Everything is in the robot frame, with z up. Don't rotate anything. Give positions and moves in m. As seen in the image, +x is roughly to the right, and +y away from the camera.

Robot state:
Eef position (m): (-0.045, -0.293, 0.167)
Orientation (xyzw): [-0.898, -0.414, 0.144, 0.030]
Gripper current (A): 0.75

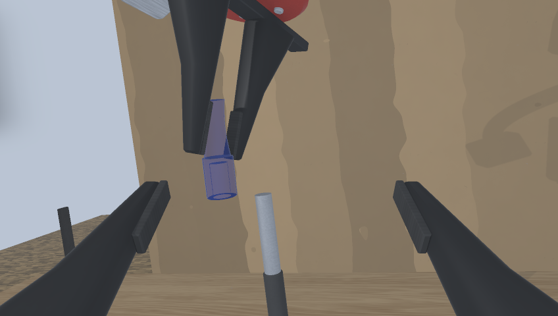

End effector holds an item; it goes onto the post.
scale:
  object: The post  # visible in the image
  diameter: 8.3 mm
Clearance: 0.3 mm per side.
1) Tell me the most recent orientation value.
[-0.898, -0.414, 0.144, 0.030]
